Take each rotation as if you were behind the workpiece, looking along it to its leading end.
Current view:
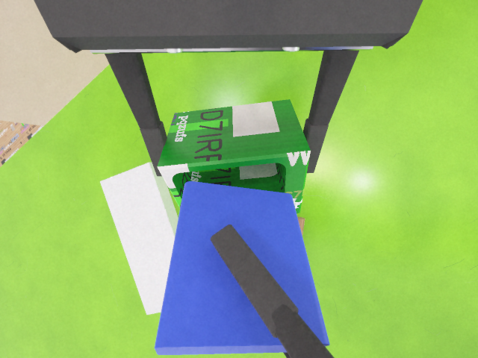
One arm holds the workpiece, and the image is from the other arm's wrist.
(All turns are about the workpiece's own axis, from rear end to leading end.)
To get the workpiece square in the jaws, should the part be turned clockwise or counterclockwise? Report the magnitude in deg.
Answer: counterclockwise, 23°
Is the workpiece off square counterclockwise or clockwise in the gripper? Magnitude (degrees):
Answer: clockwise, 23°
